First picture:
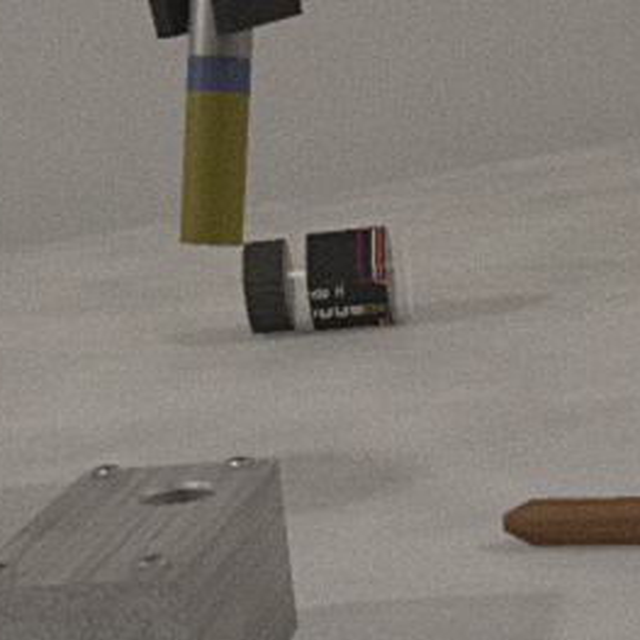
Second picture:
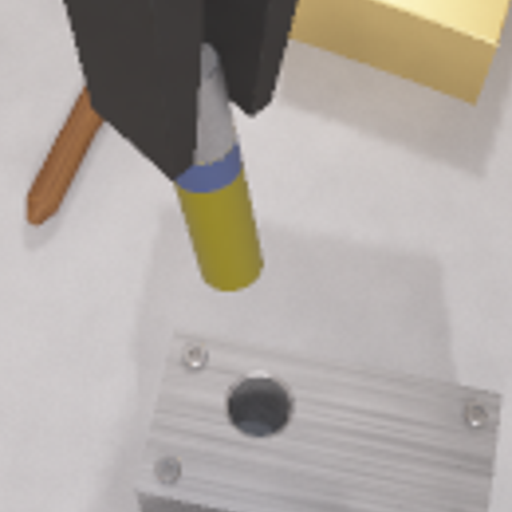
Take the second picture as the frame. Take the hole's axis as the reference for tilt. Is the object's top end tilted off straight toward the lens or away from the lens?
Away from the lens, 9 degrees.

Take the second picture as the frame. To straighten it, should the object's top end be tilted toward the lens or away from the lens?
Toward the lens, 9 degrees.

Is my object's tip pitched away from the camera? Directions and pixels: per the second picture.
No.

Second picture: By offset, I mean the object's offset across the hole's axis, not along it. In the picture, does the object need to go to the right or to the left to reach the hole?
It needs to go to the right.

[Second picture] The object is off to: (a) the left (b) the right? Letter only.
a

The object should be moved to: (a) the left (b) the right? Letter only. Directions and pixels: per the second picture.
b

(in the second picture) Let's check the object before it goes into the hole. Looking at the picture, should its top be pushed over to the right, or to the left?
Right

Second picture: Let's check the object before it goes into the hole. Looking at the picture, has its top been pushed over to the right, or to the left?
Left

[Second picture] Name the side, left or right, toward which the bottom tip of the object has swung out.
right

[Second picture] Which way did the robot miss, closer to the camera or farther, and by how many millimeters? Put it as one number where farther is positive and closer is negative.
+9.5 mm
